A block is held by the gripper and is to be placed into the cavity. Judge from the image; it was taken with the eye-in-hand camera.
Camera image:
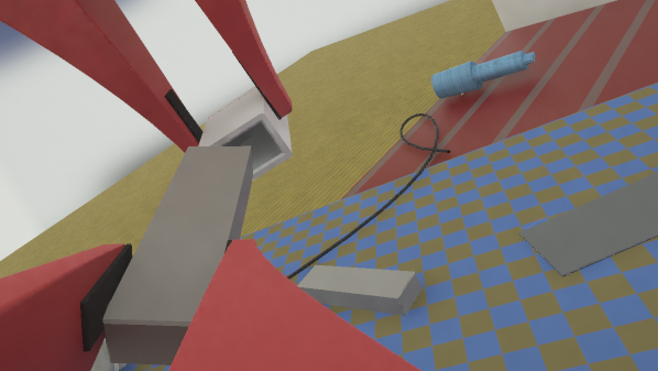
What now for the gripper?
Swing the block's rear end 4 degrees right and 5 degrees towards the camera, pivoting on its tip. Roll it 31 degrees counterclockwise, as seen from its rear end. Shift the block 6.3 mm right and 1.0 mm towards the camera. Then push it straight in.

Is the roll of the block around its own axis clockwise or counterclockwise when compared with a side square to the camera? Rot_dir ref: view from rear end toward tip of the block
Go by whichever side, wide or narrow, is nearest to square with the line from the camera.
Counterclockwise
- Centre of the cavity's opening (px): (243, 155)
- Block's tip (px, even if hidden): (221, 160)
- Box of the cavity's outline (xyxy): [204, 122, 282, 187]
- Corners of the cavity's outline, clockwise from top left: (204, 158), (260, 122), (282, 153), (227, 187)
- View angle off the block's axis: 29 degrees
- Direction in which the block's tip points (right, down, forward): [0.09, -0.34, 0.93]
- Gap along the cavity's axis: 3.5 mm
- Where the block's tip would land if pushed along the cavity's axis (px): (222, 155)
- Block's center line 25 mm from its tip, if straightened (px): (213, 201)
